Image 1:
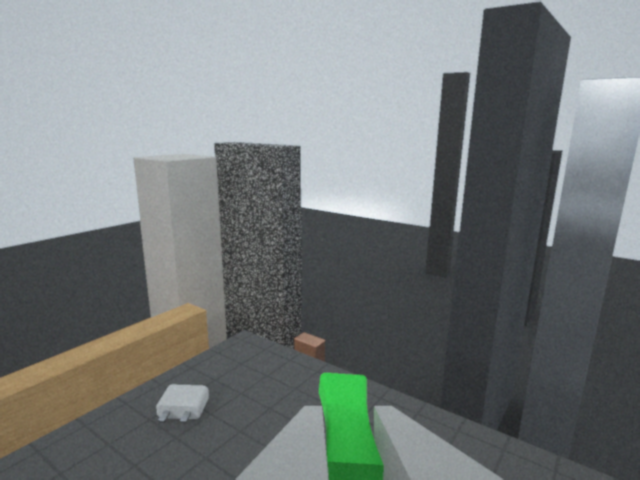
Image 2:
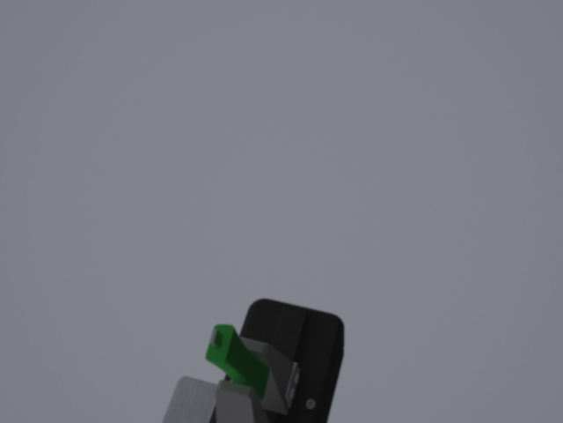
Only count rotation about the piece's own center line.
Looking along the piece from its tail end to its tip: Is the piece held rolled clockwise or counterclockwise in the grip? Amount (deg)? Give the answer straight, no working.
clockwise, 4.5°

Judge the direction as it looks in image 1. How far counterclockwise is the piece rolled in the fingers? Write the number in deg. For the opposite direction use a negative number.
-4.5
